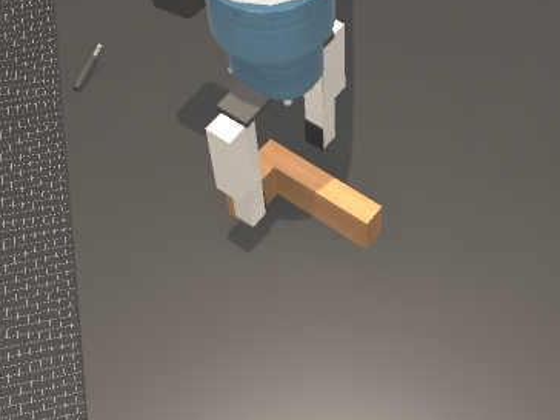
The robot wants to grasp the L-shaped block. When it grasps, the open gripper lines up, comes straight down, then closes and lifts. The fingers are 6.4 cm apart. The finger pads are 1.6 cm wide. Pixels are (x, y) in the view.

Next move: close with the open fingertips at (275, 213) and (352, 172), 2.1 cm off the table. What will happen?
It's held firmly, and lifts cleanly.
